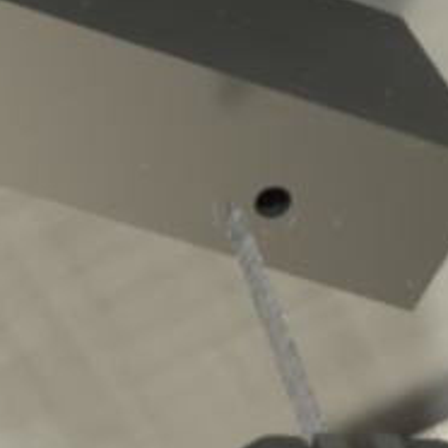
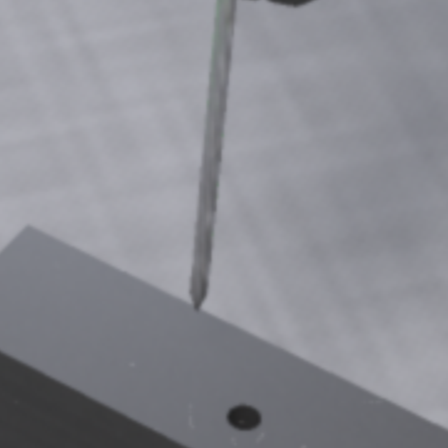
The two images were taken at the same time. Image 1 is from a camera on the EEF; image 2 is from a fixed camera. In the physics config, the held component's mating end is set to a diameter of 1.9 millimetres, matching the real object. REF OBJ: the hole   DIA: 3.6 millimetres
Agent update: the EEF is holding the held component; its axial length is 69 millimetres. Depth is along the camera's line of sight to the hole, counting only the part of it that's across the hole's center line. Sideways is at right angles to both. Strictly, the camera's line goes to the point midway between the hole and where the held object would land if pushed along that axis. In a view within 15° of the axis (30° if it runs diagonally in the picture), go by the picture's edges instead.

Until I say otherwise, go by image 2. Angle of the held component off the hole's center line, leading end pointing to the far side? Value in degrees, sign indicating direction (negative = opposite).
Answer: +1
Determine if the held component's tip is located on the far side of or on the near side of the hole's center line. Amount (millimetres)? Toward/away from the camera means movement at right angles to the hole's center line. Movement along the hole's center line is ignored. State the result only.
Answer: 6 mm to the far side
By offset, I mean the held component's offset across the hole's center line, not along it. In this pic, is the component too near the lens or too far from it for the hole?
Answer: Too far
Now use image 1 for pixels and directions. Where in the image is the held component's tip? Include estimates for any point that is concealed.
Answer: (227, 202)
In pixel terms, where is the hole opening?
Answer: (272, 202)
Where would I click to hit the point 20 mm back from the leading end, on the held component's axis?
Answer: (274, 324)
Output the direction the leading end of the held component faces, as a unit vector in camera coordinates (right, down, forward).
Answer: [-0.01, -0.58, 0.81]
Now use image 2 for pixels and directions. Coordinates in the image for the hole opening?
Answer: (244, 417)
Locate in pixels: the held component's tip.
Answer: (196, 310)
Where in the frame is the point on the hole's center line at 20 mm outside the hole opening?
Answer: (260, 282)
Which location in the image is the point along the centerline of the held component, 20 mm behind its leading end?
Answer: (210, 170)
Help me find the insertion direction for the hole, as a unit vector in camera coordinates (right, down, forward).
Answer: [0.03, 0.68, 0.73]
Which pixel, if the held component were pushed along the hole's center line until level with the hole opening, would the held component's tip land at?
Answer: (191, 369)
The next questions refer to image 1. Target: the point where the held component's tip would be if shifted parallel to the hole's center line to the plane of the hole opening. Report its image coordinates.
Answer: (209, 156)
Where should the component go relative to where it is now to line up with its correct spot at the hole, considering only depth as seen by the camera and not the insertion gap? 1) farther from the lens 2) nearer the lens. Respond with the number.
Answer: 1
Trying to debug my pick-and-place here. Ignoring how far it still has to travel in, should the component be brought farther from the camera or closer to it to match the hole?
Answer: Farther
